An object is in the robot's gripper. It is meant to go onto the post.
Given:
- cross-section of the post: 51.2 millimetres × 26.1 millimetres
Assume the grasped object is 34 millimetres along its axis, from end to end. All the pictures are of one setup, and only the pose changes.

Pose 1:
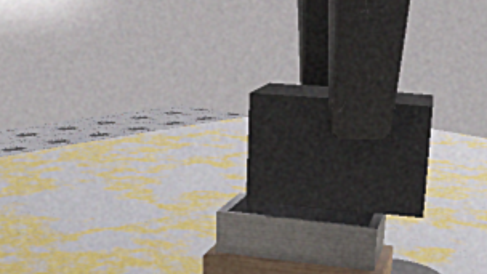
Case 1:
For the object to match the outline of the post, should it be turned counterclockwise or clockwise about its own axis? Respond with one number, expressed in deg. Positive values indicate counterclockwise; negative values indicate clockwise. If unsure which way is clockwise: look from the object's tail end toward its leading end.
-2

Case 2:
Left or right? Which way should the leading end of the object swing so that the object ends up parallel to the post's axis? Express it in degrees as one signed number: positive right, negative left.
0

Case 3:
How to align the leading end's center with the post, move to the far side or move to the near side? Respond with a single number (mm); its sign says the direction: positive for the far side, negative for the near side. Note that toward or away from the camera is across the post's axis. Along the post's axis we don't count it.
1

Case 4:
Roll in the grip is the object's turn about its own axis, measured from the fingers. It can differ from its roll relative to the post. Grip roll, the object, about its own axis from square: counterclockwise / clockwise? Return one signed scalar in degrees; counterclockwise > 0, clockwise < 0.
-20
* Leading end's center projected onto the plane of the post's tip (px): (338, 212)
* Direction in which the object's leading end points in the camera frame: [-0.03, 0.95, 0.30]

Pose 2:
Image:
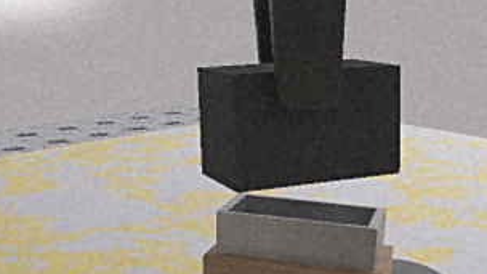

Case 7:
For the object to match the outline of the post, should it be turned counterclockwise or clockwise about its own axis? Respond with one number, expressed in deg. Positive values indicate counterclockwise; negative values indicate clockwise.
-38

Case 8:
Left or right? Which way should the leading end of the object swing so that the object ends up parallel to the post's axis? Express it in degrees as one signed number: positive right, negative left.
-4

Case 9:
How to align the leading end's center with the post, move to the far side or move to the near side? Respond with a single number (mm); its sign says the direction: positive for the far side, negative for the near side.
6

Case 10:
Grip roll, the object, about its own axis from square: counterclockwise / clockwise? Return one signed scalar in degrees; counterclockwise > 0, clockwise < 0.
18
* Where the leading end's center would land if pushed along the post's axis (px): (298, 214)
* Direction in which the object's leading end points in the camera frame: [0.04, 0.96, 0.29]

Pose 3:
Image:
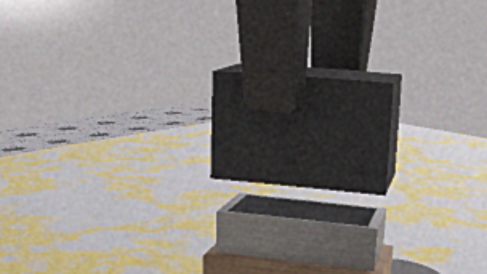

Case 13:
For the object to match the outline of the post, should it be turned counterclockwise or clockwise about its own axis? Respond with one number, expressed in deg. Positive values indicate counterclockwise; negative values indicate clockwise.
0

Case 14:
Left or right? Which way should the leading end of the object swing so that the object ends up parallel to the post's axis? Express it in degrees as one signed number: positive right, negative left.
0

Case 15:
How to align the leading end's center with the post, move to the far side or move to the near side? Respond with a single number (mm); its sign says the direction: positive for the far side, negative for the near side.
0

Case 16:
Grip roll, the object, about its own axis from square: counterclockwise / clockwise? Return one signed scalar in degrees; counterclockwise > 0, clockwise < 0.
17
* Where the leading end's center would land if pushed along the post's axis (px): (304, 209)
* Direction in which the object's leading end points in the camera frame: [-0.02, 0.95, 0.30]

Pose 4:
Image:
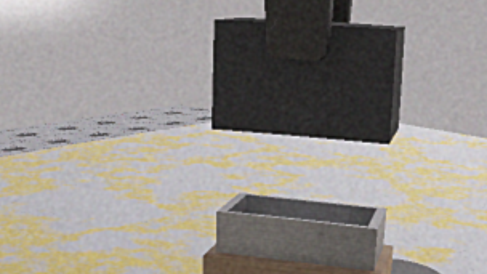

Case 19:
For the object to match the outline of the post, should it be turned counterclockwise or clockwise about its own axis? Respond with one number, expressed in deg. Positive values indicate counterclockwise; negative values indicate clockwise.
0

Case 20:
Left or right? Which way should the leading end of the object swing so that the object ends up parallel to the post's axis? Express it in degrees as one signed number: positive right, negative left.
0

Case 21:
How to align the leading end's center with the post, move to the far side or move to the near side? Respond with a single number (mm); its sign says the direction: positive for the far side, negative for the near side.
0

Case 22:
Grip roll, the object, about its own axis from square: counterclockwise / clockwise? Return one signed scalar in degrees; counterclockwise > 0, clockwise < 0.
0
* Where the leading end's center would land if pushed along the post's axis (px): (304, 209)
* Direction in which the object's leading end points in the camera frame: [-0.03, 0.95, 0.30]

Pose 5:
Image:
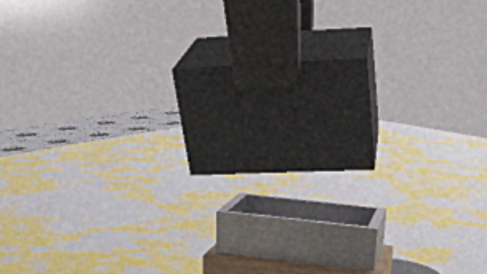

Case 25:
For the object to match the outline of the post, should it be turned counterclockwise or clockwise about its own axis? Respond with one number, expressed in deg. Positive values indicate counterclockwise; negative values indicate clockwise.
-4

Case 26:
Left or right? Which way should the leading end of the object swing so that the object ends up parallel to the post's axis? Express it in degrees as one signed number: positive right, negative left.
-8

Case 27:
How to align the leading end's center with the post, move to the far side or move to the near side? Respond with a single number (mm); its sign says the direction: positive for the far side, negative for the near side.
10

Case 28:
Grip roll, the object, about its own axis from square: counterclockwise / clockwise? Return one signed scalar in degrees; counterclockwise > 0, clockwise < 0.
-2
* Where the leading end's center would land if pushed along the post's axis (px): (284, 216)
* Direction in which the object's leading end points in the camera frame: [0.14, 0.85, 0.50]

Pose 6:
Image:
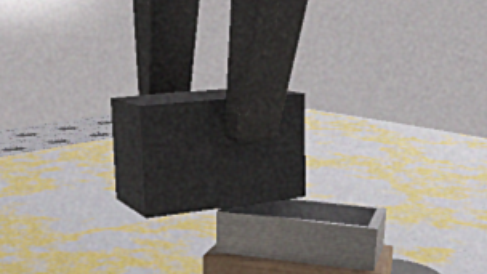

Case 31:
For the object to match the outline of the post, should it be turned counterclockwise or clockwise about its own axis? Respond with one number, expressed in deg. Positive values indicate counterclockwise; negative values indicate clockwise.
-42

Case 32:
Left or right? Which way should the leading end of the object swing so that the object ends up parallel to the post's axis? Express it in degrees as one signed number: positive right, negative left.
-3

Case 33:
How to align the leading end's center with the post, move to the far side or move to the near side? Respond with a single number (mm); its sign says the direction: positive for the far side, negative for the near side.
-2

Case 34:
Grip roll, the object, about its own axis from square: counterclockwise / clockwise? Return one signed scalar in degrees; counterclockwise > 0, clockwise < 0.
-18
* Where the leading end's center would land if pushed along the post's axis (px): (209, 204)
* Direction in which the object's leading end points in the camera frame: [0.03, 0.96, 0.28]

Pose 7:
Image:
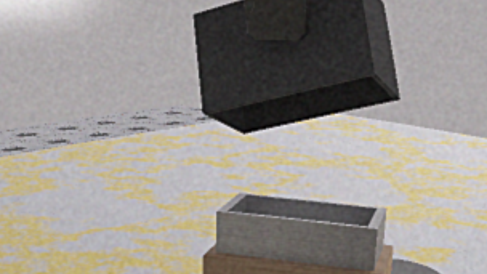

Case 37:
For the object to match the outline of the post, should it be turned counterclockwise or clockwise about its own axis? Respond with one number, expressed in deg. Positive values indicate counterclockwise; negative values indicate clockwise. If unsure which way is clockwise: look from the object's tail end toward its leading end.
8

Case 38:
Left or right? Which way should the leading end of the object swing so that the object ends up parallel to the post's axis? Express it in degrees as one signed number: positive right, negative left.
-10

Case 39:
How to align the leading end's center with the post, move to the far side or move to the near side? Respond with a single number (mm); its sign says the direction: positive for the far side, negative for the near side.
5

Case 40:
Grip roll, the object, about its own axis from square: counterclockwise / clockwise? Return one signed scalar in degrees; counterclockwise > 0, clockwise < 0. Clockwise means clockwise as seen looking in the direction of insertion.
-5
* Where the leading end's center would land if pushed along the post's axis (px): (298, 213)
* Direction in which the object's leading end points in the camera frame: [0.10, 0.98, -0.15]

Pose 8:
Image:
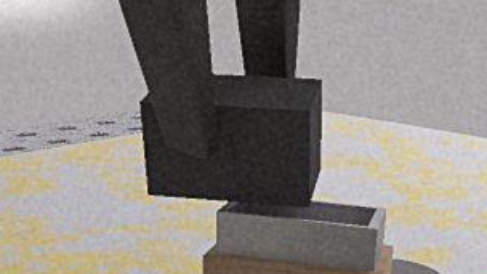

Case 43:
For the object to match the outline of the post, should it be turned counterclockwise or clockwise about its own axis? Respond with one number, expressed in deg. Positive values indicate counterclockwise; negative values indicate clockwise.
-4

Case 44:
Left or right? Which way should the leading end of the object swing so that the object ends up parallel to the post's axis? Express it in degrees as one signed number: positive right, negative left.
-3

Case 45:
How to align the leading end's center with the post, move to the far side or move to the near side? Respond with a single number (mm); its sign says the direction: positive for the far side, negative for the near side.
-18

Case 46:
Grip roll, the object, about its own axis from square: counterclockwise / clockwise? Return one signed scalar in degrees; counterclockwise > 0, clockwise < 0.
23
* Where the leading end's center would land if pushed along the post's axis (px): (236, 192)
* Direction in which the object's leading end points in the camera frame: [0.04, 0.86, 0.51]
